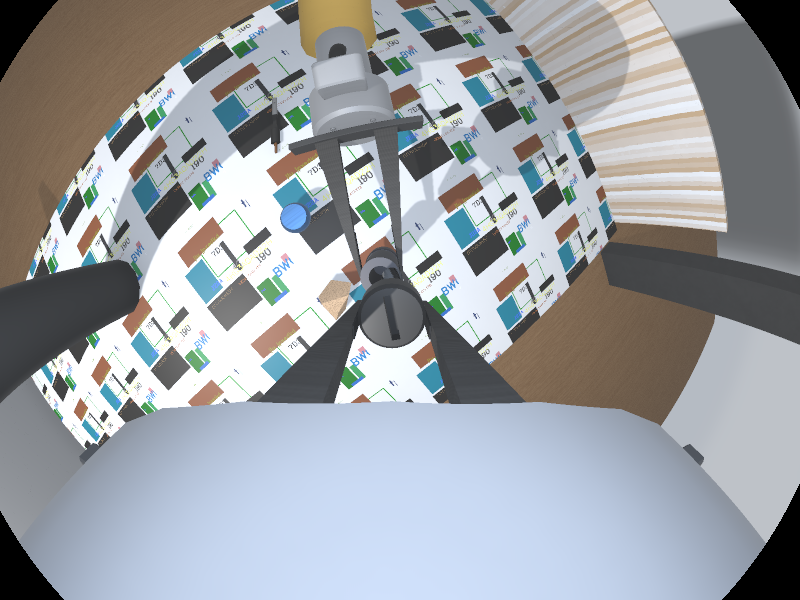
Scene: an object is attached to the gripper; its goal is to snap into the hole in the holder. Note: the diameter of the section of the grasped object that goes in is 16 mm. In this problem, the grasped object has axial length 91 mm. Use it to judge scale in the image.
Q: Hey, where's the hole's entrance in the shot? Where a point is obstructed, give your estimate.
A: x=380, y=277
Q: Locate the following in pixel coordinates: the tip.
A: x=392, y=277
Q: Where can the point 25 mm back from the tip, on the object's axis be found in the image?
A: x=391, y=284
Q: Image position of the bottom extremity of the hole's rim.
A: x=380, y=288
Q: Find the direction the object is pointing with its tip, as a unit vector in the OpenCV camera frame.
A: [0.00, -0.26, 0.96]
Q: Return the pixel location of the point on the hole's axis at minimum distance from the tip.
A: x=380, y=277
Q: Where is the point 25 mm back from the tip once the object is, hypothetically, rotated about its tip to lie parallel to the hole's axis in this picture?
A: x=391, y=284
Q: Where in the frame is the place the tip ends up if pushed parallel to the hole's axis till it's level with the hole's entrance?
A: x=392, y=277
